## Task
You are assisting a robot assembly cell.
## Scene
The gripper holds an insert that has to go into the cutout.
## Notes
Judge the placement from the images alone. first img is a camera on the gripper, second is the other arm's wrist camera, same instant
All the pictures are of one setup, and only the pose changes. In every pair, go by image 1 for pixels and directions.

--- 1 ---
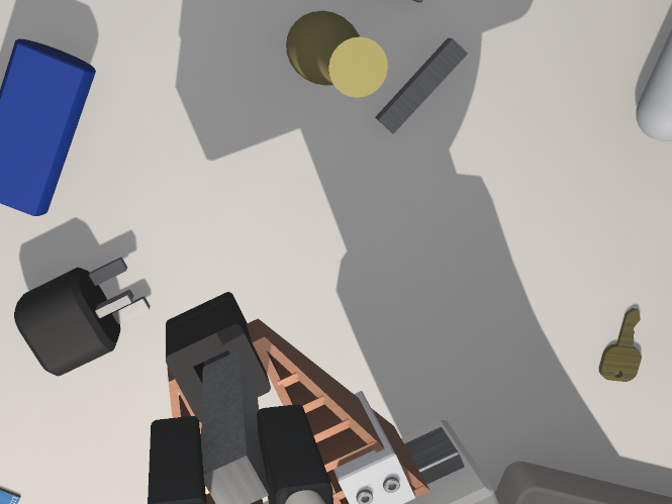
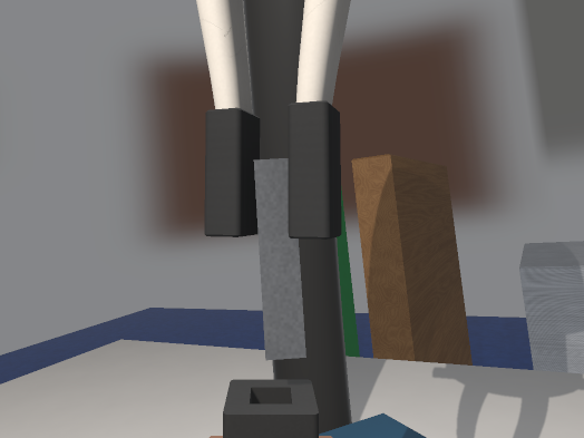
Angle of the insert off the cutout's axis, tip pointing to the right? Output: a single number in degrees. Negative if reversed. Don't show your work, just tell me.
3
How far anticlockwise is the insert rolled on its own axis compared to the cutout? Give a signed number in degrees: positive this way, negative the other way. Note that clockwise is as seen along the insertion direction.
1
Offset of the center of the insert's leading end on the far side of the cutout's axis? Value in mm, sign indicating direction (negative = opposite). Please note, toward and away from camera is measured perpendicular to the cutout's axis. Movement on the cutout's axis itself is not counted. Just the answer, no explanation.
-3
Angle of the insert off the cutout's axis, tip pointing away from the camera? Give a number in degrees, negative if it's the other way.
-1
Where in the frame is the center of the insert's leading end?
(229, 374)
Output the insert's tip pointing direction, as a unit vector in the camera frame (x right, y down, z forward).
[-0.05, -0.31, 0.95]

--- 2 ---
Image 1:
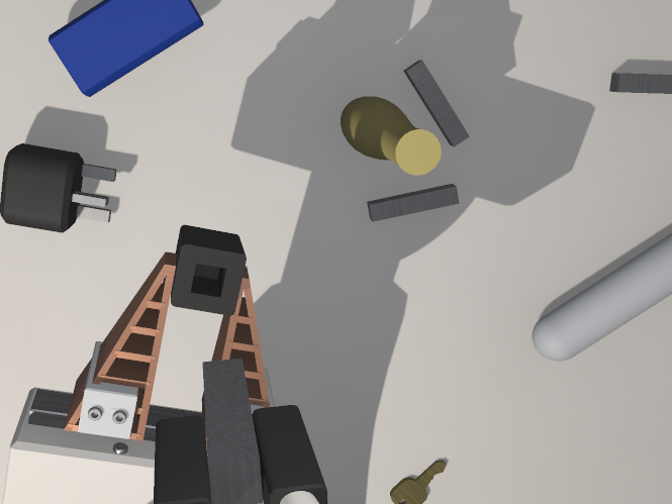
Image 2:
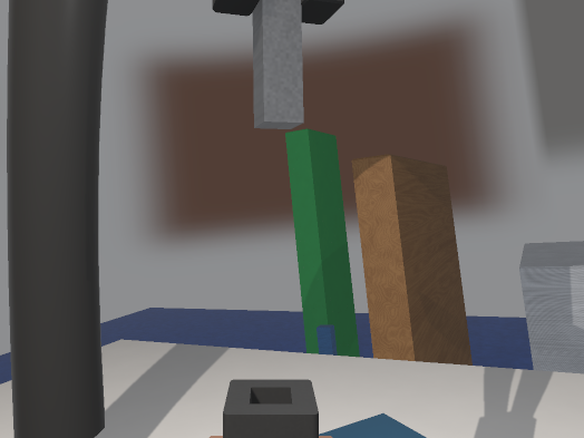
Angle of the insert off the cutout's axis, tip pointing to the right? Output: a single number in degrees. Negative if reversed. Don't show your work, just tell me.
1
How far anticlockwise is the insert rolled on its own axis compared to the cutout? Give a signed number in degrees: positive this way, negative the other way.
16
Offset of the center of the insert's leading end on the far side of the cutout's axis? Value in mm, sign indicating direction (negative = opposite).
5
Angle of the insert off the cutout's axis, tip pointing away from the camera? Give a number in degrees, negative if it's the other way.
0
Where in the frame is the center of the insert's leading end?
(223, 378)
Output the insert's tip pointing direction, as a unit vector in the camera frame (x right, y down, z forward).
[-0.09, -0.28, 0.96]

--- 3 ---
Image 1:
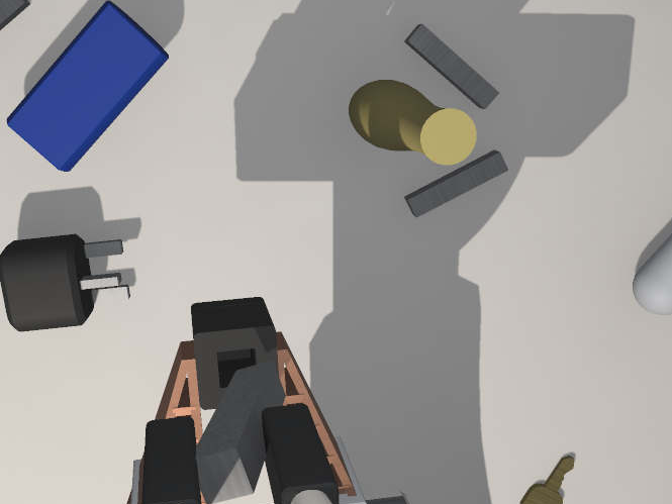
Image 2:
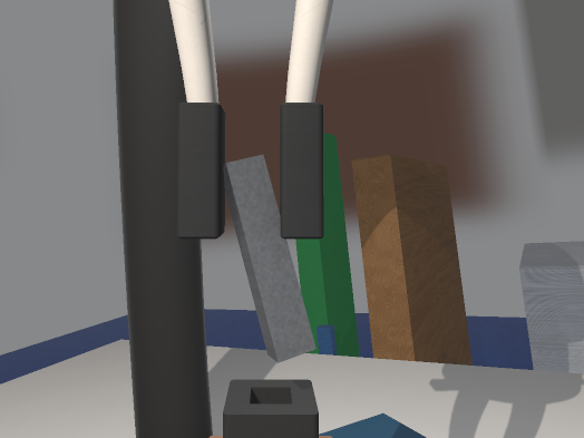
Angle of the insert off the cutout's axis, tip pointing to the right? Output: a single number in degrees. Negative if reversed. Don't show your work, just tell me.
15
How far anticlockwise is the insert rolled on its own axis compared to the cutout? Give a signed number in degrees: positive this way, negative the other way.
16
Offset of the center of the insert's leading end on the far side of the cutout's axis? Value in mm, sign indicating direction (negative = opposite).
1
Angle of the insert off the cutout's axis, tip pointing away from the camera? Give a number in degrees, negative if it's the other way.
4
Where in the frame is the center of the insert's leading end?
(261, 383)
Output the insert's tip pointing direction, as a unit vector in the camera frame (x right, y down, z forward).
[0.16, -0.23, 0.96]

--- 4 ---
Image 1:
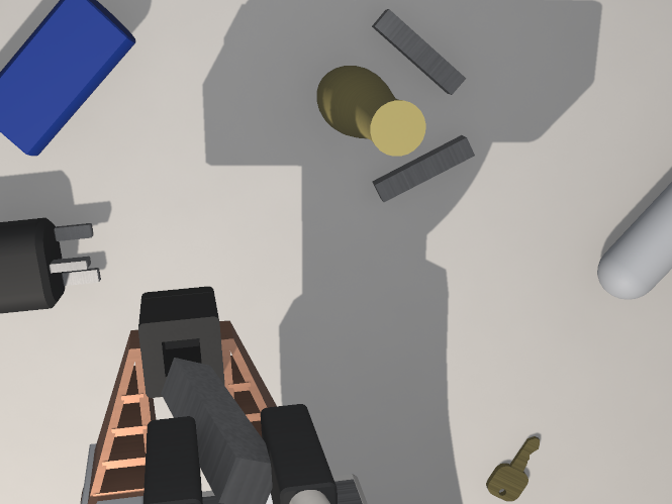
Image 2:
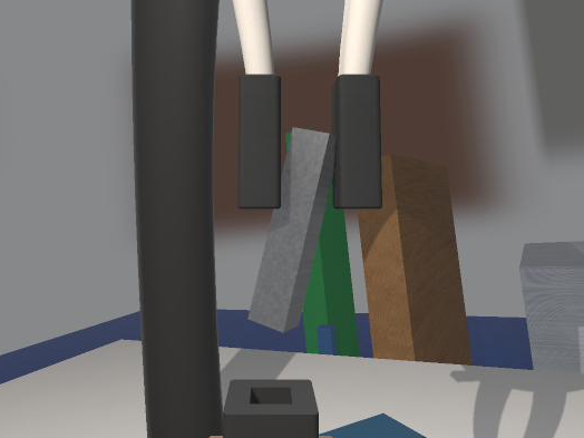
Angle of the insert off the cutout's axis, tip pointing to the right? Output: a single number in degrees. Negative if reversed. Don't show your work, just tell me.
-13
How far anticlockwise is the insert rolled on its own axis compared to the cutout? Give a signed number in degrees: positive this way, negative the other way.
-25
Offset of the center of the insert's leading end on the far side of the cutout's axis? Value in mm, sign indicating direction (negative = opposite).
-1
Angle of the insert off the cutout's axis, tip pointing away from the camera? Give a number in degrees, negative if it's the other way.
-2
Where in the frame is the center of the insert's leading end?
(185, 379)
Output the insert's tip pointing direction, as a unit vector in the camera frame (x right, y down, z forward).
[-0.34, -0.29, 0.90]
